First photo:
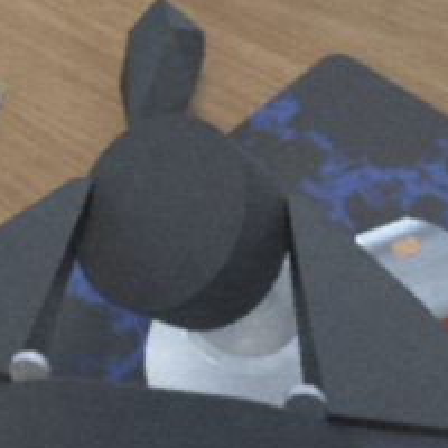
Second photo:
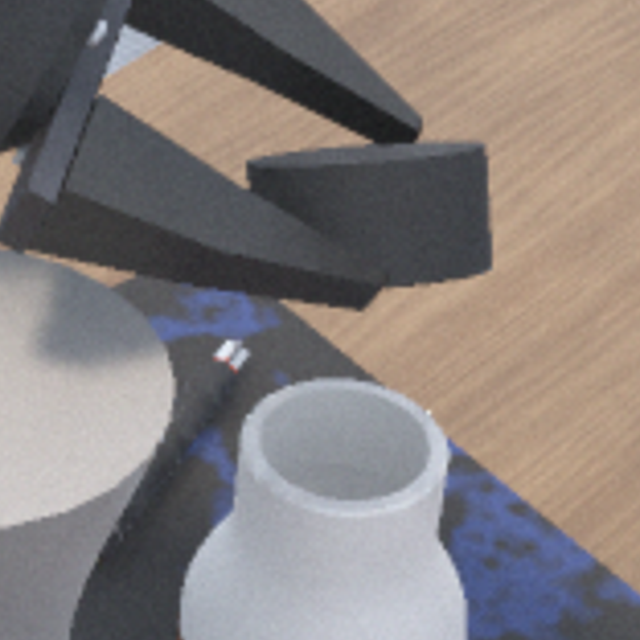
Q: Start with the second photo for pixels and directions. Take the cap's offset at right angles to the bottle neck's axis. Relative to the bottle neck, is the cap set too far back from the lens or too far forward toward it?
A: Too far back from the lens, 11.9 mm.
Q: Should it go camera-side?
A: Yes.
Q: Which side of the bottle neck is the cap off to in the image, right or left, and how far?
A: Right, 1.3 mm
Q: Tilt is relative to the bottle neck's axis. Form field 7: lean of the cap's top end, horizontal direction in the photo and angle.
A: Left, 10°
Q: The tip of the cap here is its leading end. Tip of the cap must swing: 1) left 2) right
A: 1
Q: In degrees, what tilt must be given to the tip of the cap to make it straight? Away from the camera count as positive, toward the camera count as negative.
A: +31°
